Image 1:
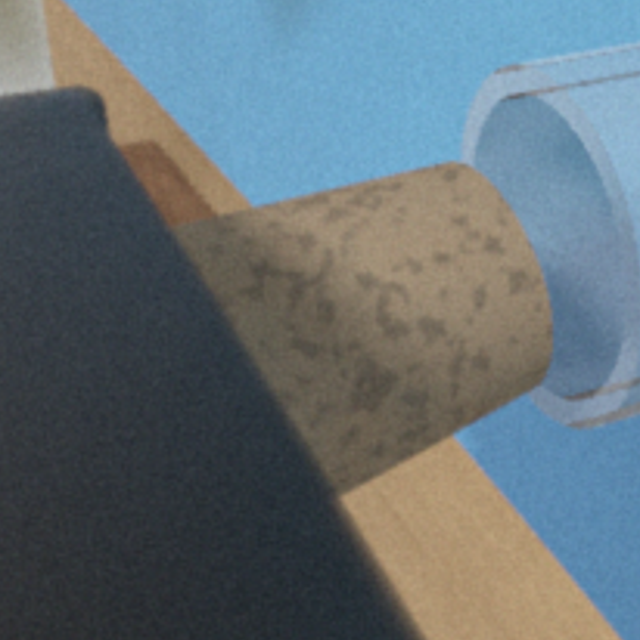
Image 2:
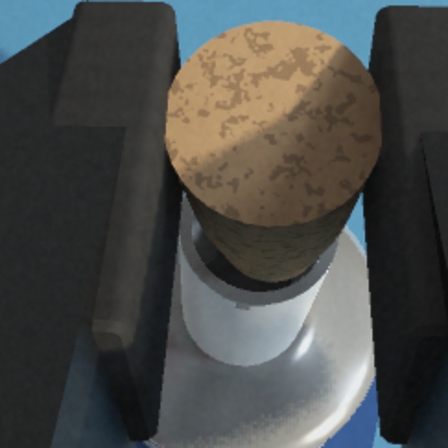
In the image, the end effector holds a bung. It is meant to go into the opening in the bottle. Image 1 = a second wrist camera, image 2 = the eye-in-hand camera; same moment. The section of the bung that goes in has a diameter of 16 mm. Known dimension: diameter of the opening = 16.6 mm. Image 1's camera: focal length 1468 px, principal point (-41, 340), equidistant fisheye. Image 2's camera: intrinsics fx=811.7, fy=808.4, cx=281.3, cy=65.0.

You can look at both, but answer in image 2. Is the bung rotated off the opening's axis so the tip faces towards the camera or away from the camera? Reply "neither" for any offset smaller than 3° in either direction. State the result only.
Away
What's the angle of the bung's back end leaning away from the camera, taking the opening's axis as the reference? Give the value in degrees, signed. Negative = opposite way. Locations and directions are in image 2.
-7
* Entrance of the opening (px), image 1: (542, 248)
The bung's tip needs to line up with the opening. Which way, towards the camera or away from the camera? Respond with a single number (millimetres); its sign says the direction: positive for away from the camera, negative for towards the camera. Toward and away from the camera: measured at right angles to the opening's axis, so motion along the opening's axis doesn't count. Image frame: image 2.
1.9
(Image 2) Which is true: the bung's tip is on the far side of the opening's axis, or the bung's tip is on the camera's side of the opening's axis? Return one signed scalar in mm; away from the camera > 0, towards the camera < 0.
-1.9
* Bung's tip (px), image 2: (272, 227)
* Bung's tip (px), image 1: (485, 277)
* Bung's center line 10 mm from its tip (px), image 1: (311, 344)
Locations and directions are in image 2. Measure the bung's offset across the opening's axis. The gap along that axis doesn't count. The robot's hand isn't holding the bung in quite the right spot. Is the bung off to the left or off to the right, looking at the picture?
It's off to the right.
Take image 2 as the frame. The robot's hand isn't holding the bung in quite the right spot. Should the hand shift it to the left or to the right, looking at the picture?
It should shift it to the left.
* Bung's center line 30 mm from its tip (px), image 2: (273, 140)
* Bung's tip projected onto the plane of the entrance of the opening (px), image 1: (565, 258)
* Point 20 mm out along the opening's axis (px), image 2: (273, 155)
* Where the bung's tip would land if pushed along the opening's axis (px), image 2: (268, 241)
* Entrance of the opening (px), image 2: (259, 224)
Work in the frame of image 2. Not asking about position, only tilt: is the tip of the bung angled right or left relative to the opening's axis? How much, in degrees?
Right, 3°
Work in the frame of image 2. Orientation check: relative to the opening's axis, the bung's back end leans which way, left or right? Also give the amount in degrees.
Left, 3°
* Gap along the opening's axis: 4.8 mm
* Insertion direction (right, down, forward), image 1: [0.97, -0.22, 0.07]
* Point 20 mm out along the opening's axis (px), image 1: (188, 328)
